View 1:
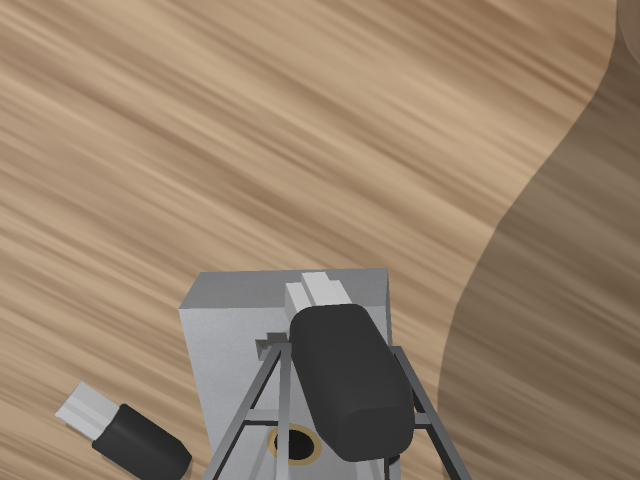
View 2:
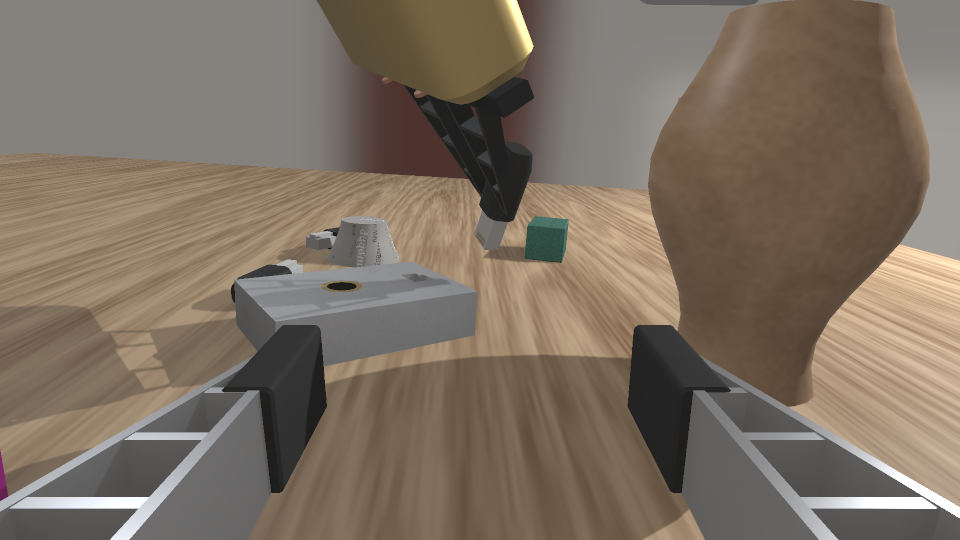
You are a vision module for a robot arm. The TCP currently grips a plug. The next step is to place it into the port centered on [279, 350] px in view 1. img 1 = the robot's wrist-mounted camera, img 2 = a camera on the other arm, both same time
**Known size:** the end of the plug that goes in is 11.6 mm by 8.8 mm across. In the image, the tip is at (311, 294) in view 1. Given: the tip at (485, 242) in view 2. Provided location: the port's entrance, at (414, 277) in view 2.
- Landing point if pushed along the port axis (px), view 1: (321, 258)
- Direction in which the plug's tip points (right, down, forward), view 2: [-0.28, 0.82, 0.50]
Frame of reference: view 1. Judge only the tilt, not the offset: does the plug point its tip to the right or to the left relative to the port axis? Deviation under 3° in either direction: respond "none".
Left
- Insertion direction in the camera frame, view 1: [0.14, -0.44, 0.88]
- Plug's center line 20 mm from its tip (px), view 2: (499, 202)
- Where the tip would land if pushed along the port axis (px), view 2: (483, 278)
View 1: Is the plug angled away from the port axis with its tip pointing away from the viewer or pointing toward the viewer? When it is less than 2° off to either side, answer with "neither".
Away
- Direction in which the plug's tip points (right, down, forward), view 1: [-0.22, -0.39, 0.89]
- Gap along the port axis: 16.0 mm
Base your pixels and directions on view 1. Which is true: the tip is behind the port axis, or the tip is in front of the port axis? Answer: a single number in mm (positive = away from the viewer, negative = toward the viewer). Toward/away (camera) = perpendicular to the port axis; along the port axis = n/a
-29.7
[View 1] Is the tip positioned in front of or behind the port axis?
In front
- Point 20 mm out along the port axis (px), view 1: (262, 403)
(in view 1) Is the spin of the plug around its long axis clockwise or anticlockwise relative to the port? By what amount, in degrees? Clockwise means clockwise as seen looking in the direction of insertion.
9° clockwise
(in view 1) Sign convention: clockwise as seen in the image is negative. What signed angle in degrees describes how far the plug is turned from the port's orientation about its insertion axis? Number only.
-9
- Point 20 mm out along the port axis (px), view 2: (416, 231)
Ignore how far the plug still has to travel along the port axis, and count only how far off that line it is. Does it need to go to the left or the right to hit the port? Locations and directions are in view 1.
left
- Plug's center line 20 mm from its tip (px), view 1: (335, 346)
